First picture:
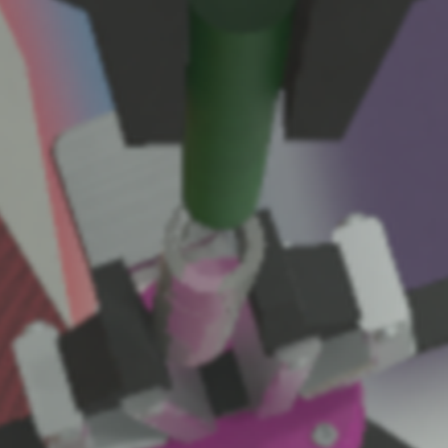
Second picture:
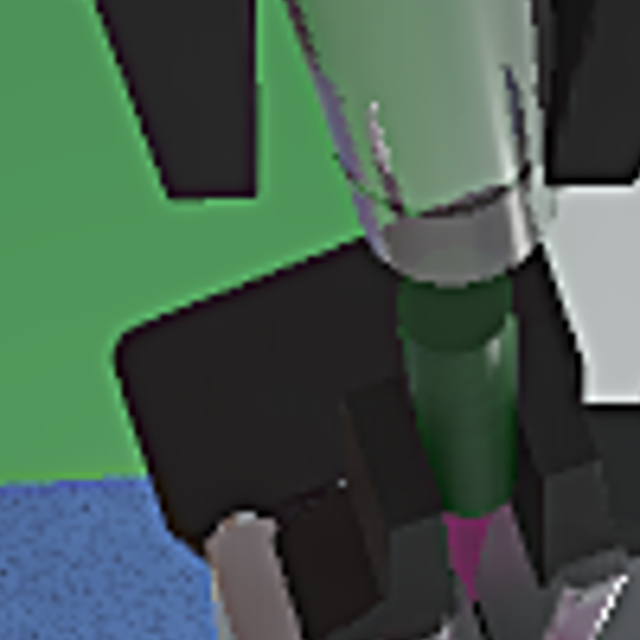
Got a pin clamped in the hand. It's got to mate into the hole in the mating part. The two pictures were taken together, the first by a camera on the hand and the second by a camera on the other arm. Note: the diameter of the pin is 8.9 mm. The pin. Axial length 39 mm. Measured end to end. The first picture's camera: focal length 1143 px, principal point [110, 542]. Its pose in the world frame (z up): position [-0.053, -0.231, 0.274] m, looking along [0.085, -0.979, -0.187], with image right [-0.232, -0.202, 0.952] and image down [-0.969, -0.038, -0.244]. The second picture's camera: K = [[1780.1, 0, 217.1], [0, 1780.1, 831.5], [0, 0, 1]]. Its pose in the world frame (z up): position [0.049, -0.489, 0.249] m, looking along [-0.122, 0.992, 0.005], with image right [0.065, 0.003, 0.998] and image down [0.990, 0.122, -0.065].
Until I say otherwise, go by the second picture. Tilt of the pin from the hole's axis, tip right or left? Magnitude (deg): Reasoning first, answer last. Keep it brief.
Tip at [454, 300]
30 mm back along its center line: [468, 441]
If it were straight, that would be at [485, 426]
The difference has a component of 20.4 px left
At about 10.84 px/mm, that's 20.4 / 10.84 = 1.9 mm
Its rear end leans asin(1.9 / 30) = 4° that way, so its tip points right
=> Right, 4 deg
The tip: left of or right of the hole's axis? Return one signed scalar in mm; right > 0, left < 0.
-2.0
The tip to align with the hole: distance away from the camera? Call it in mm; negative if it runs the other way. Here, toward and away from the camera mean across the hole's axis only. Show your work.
Tip at [454, 300], hole at [458, 183]
Gap along the axis ≈ 23.7 mm
Pushed straight in, it lands at [419, 156]
Its miss has a component of 37.0 px away from the camera
Scale that way ≈ 14.54 px/mm
Offset = 37.0 / 14.54 = 2.5 mm
=> -2.5
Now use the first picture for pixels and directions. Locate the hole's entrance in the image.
[213, 243]
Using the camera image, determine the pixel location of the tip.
[220, 192]
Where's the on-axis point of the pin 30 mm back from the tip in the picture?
[236, 44]
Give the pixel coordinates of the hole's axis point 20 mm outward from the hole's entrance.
[231, 181]
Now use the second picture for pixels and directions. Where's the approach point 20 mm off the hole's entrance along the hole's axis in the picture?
[483, 305]
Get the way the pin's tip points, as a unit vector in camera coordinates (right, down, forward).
[-0.17, -0.15, -0.97]
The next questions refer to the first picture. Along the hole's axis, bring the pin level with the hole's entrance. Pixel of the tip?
[200, 263]
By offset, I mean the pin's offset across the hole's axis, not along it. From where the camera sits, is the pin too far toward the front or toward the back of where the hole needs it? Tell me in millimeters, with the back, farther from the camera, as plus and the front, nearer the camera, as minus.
-3.1 mm
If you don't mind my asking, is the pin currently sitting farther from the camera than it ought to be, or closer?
closer
